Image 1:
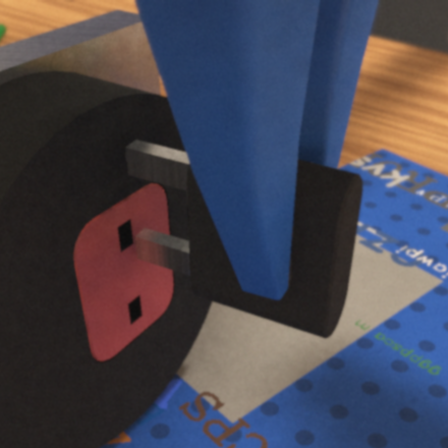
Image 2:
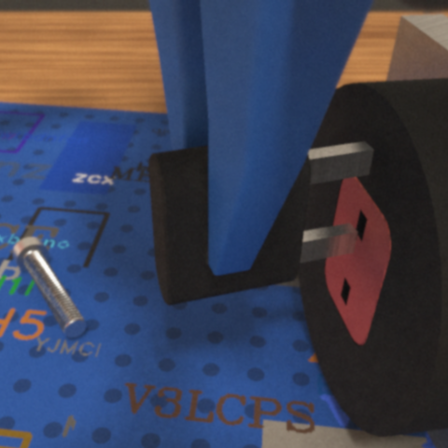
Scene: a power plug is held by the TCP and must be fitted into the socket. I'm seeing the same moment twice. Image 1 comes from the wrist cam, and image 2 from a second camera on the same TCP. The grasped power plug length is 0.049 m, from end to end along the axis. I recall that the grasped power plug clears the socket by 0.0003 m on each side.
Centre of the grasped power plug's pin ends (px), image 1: (135, 201)
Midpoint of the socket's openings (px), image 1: (130, 274)
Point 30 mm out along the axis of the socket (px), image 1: (235, 317)
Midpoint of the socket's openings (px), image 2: (353, 260)
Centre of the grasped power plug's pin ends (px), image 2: (360, 199)
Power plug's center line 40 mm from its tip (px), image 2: (197, 227)
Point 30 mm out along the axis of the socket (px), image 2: (240, 270)
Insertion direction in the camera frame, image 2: [0.99, -0.09, 0.13]
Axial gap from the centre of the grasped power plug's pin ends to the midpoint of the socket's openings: 2.5 mm
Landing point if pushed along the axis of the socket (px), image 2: (370, 198)
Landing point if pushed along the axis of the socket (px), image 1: (126, 198)
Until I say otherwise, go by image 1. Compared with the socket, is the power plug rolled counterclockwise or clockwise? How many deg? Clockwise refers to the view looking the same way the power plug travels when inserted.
Counterclockwise, 1.1 deg
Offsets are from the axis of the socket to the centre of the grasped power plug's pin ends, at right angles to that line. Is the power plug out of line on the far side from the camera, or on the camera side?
On the camera side, 12.0 mm.
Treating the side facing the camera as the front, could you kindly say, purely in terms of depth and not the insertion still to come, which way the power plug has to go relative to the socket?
Toward the back
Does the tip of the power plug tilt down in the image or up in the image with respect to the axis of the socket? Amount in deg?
Down, 3.4 deg
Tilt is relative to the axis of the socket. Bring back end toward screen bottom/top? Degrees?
Toward screen bottom, 3.4°
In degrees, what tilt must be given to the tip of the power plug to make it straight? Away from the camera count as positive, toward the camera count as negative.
+5.8°
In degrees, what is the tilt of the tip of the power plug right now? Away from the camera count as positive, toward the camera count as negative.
-5.8°
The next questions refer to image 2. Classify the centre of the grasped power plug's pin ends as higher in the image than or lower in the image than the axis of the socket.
Higher
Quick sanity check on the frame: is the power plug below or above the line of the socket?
Above
